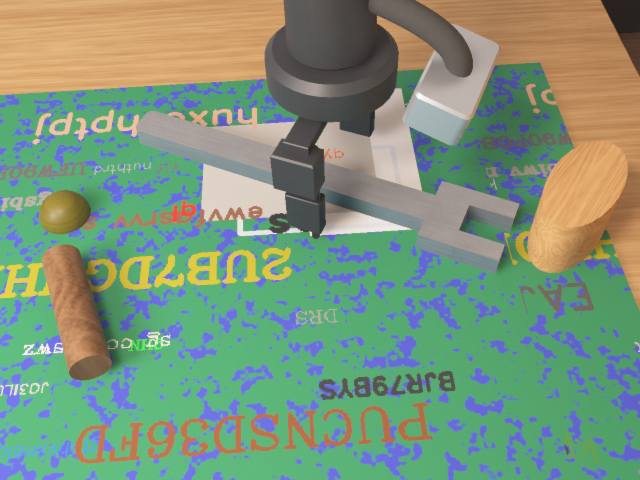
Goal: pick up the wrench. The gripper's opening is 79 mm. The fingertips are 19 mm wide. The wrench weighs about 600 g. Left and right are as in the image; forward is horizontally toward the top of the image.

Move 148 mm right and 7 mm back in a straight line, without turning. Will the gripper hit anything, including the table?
Yes
